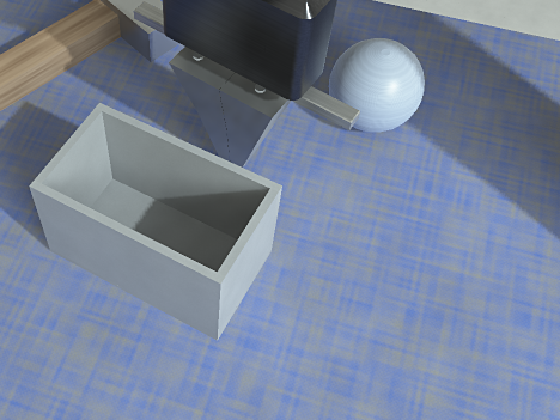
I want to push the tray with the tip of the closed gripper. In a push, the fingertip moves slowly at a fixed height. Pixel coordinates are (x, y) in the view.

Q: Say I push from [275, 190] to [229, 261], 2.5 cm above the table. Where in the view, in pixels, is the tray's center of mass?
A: [158, 225]

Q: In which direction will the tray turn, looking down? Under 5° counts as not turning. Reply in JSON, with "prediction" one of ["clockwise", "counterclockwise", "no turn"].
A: {"prediction": "clockwise"}
